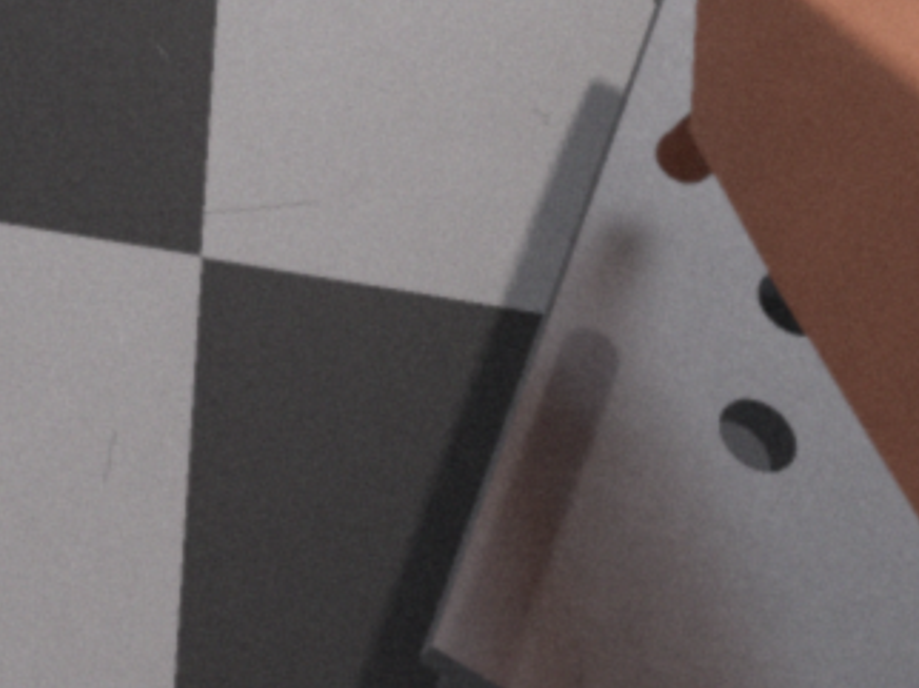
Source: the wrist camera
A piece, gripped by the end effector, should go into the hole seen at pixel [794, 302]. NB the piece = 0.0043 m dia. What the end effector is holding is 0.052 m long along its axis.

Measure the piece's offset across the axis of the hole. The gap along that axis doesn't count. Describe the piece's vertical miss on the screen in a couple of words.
Too far up
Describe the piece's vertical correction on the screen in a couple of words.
Move it down
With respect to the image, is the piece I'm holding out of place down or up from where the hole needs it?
up
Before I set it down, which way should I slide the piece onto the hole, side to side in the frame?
Right
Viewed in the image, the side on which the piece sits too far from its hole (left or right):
Left
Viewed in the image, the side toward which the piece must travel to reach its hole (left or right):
Right
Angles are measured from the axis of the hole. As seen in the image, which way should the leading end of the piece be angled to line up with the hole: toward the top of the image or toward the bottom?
bottom
